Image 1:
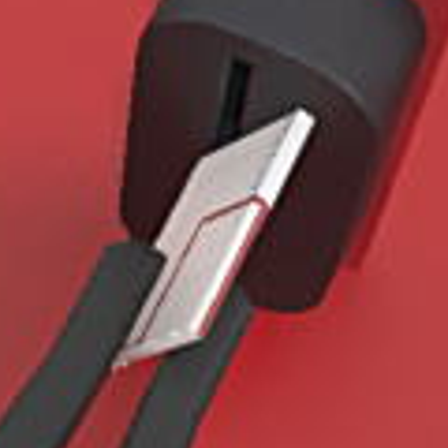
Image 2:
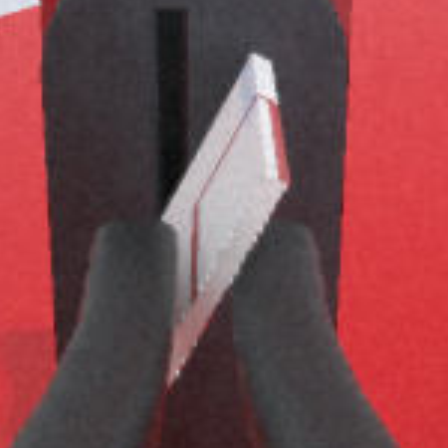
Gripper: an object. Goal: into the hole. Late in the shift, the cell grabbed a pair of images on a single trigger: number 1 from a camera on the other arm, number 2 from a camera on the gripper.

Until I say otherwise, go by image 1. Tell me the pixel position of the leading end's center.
(255, 139)
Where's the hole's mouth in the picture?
(229, 114)
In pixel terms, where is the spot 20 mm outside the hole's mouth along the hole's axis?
(161, 244)
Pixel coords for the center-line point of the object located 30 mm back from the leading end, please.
(153, 336)
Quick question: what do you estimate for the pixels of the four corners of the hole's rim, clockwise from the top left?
(230, 57), (251, 66), (229, 166), (210, 158)
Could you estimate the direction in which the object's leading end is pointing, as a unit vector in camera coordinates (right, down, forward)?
[0.45, -0.82, 0.35]
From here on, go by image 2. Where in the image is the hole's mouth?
(170, 127)
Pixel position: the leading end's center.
(207, 154)
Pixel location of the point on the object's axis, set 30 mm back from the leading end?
(208, 286)
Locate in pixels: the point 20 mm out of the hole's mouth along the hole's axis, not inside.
(165, 204)
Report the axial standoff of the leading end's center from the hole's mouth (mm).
0.2 mm
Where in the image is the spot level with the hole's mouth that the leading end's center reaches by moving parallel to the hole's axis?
(207, 153)
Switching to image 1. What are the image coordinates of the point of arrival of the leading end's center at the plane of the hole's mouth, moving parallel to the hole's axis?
(255, 138)
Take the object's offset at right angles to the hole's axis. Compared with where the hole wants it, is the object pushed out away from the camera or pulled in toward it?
Pushed out
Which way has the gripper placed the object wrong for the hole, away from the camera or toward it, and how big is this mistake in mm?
Away from the camera, 2.4 mm.
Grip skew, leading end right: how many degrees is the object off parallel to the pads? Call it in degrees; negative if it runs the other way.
0
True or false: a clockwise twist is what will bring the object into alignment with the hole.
False
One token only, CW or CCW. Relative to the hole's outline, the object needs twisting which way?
CCW
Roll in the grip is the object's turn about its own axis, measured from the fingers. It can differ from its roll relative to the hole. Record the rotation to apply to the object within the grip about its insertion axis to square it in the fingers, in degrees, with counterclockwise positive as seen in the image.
+27°
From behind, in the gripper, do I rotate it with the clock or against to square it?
against
